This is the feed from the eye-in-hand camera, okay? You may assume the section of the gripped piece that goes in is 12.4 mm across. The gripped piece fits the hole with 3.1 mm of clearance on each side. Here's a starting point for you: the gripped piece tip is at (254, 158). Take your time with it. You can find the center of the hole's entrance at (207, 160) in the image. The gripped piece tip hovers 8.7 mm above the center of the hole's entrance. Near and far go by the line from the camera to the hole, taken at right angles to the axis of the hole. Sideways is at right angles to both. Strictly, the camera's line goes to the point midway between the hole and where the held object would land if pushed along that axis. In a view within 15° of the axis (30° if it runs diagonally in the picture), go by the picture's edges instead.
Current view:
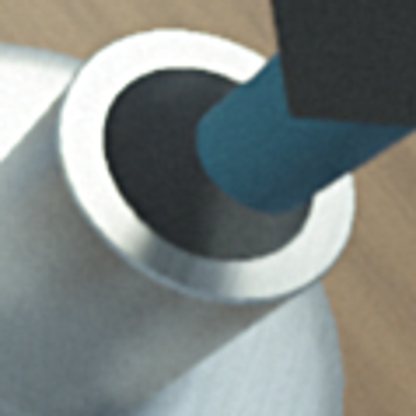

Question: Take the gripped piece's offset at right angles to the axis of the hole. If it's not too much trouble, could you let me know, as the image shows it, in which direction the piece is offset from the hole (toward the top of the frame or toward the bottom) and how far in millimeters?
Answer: Toward the bottom of the frame, 2.3 mm
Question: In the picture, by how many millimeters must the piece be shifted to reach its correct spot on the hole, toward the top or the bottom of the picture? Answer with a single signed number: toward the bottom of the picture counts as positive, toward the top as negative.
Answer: -2.3 mm
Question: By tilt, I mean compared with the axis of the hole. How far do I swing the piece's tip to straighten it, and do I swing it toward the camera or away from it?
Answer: 8°, away from the camera
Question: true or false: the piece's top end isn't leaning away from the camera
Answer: false
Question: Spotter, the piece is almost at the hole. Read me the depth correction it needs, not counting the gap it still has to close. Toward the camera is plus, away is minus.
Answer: -3.2 mm
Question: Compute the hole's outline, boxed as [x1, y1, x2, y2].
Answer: [99, 64, 315, 262]
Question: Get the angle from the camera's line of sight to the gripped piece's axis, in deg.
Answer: 46 degrees
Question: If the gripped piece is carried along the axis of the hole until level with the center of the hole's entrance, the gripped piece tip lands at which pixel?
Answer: (204, 201)
